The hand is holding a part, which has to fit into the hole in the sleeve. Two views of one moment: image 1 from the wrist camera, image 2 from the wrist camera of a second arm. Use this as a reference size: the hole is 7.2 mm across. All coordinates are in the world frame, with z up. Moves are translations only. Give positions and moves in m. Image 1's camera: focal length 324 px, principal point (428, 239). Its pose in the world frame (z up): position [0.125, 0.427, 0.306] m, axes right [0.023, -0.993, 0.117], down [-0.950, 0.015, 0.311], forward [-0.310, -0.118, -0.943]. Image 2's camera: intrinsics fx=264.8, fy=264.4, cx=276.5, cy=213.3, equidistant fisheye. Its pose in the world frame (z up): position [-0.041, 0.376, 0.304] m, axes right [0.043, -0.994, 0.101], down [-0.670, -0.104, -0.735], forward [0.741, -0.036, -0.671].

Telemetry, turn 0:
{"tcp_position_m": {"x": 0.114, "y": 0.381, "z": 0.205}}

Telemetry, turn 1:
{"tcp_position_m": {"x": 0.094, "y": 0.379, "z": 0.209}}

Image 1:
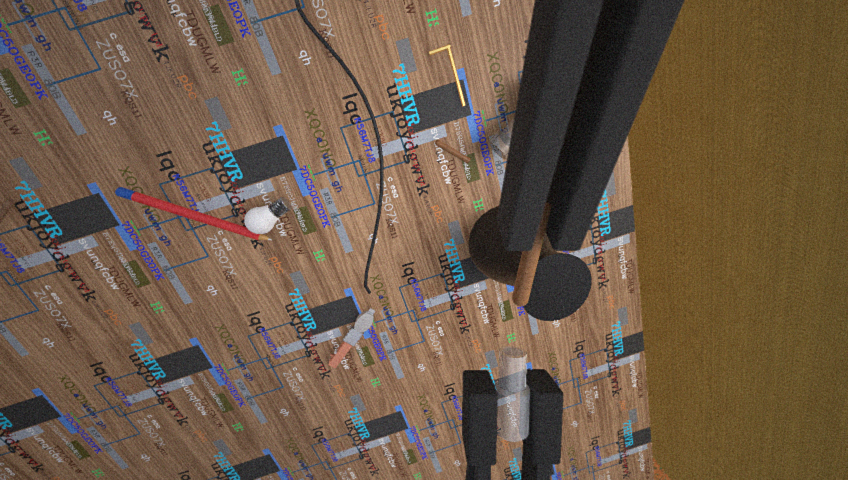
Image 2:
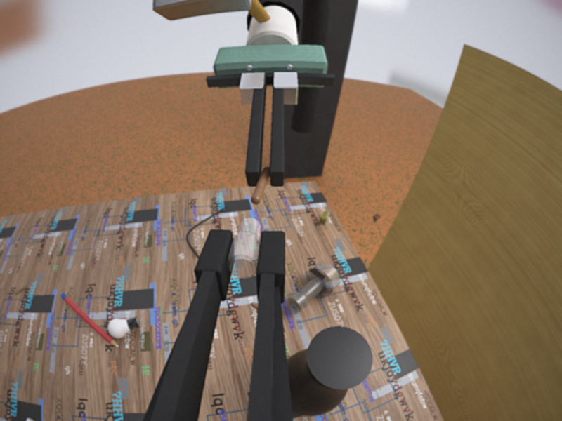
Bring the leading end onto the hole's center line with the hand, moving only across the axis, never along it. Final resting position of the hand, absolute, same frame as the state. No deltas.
{"x": 0.093, "y": 0.379, "z": 0.206}
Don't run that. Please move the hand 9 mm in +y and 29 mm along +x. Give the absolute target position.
{"x": 0.123, "y": 0.388, "z": 0.209}
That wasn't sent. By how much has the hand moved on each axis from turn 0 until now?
{"x": -0.020, "y": -0.002, "z": 0.004}
